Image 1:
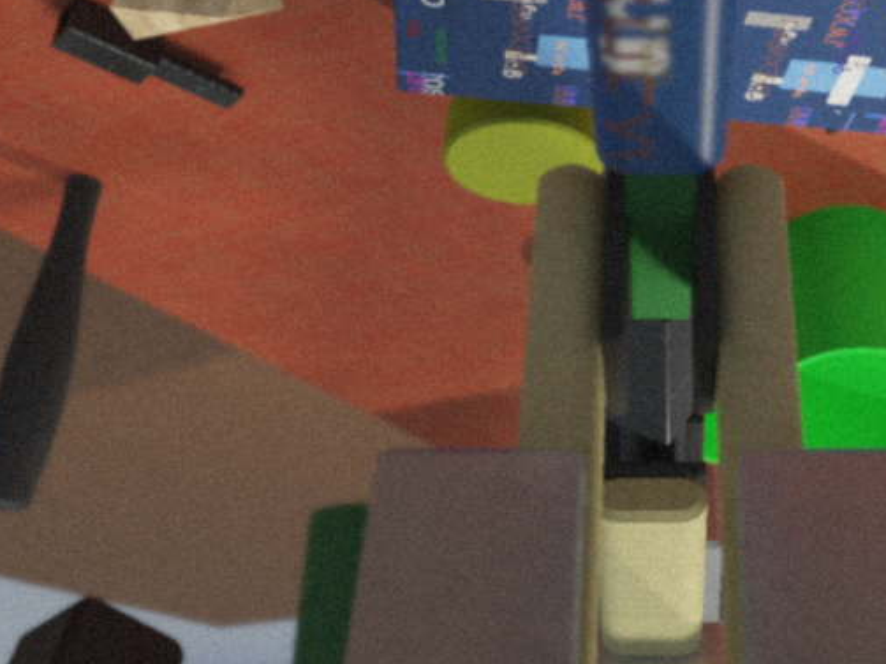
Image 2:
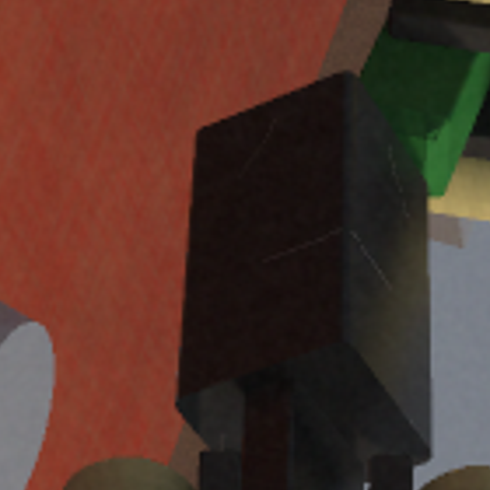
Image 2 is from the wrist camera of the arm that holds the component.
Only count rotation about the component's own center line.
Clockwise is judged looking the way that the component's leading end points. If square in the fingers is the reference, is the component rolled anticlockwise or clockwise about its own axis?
Anticlockwise
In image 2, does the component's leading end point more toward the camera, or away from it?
Away
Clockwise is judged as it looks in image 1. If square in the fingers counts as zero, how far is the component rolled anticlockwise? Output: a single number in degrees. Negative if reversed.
-29
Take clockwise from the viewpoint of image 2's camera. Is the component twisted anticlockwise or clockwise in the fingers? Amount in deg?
29 degrees anticlockwise
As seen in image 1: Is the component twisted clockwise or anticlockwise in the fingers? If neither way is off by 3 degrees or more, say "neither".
Clockwise
